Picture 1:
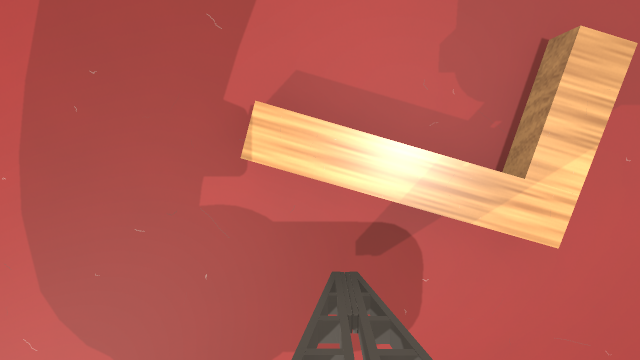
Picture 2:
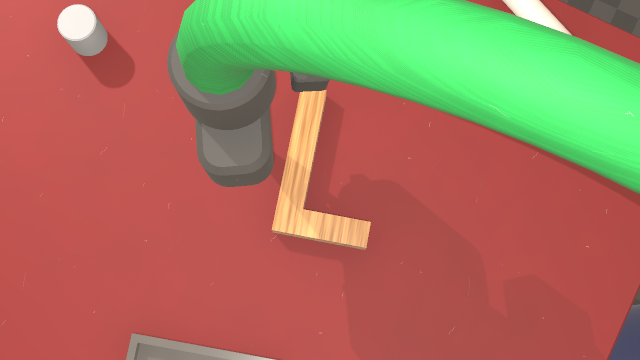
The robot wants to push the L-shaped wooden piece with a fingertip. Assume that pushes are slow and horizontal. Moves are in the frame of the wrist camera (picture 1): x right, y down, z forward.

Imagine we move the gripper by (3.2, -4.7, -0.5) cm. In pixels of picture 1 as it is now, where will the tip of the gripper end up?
(429, 160)

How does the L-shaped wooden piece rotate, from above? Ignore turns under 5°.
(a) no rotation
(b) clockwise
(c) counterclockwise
b

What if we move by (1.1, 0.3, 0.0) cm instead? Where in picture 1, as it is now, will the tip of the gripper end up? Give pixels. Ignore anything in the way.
(373, 287)

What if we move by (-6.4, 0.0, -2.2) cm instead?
(153, 300)

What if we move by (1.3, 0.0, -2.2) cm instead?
(388, 300)

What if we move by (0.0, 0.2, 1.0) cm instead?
(342, 276)

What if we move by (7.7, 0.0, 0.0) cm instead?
(538, 279)
